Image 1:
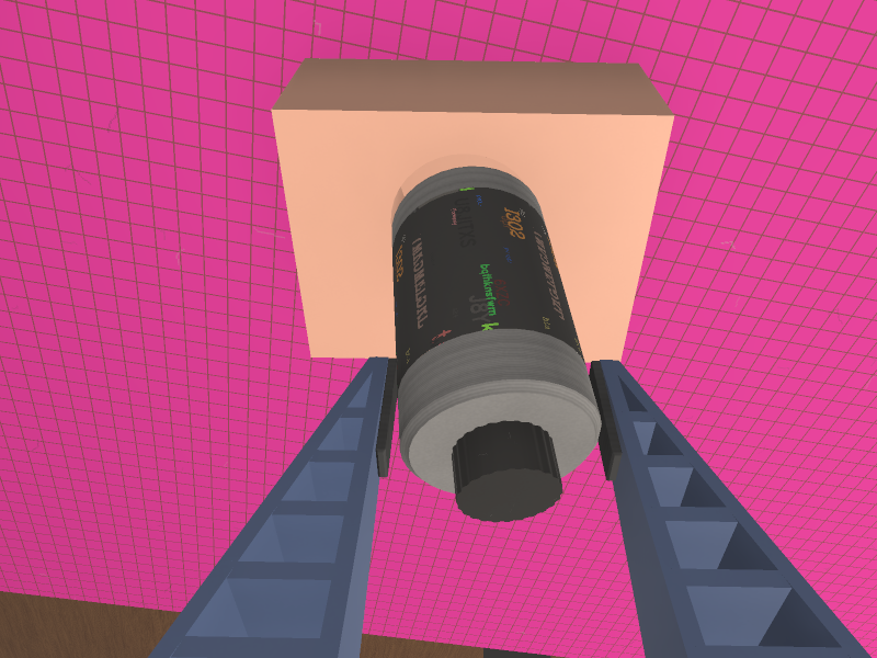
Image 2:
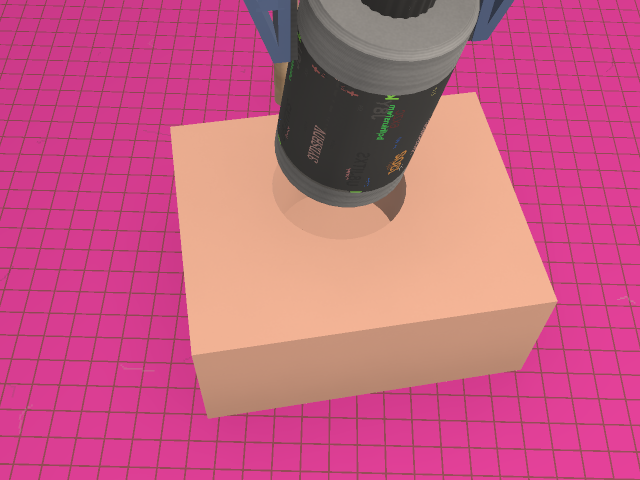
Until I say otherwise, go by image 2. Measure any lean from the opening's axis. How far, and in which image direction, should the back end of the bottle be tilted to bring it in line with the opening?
7.9° to the left
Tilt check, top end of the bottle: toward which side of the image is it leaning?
Right
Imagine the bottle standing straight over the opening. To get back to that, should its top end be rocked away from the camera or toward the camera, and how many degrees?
Away from the camera, 7.8 degrees.
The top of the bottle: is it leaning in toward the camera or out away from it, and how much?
In toward the camera, 7.8 degrees
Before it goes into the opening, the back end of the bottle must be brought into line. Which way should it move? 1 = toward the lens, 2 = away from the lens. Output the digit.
2
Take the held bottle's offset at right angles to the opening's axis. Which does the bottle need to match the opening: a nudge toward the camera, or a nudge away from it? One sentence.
It needs a nudge toward the camera.
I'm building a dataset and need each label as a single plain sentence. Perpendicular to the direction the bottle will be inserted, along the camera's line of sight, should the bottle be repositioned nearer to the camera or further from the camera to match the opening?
It should be repositioned nearer to the camera.
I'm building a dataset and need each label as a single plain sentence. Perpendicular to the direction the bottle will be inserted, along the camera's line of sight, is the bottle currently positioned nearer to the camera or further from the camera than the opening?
It is positioned further from the camera.
